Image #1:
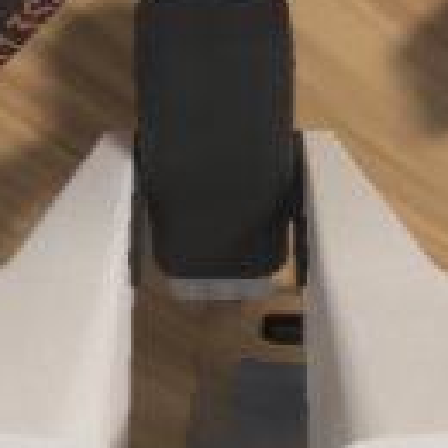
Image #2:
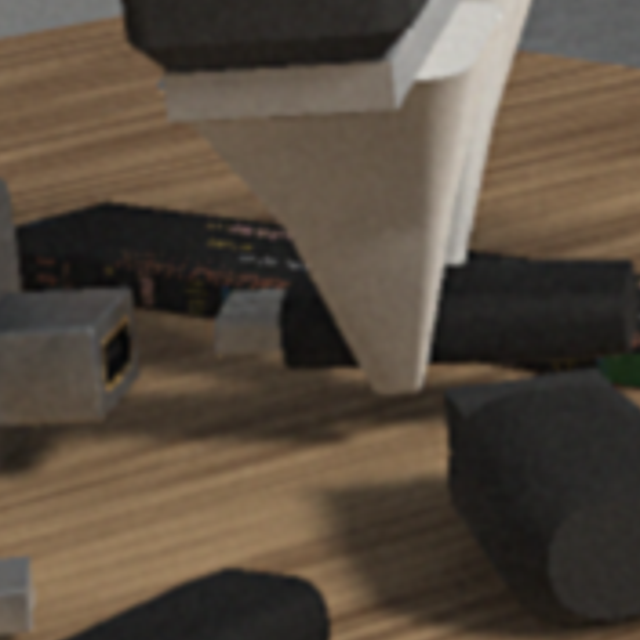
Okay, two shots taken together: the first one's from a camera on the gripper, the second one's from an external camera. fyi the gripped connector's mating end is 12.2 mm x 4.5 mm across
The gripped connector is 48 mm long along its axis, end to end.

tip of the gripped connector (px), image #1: (221, 285)
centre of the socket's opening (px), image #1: (310, 329)
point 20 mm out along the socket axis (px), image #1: (318, 245)
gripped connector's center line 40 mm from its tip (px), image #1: (214, 69)
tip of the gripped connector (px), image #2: (224, 323)
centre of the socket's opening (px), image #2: (117, 353)
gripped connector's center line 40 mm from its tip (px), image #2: (563, 309)
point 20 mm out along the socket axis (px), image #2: (287, 345)
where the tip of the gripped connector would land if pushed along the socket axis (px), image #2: (139, 327)
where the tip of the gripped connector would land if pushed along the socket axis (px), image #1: (222, 325)

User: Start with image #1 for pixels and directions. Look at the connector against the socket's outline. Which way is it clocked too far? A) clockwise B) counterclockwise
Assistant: B

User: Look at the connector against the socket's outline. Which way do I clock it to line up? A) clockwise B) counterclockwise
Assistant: A

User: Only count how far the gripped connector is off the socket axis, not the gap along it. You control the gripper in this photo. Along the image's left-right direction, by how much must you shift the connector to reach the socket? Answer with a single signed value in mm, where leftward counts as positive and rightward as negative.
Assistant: -11.3 mm

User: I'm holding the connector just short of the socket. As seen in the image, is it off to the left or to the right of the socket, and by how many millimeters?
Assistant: To the left, 11.3 mm
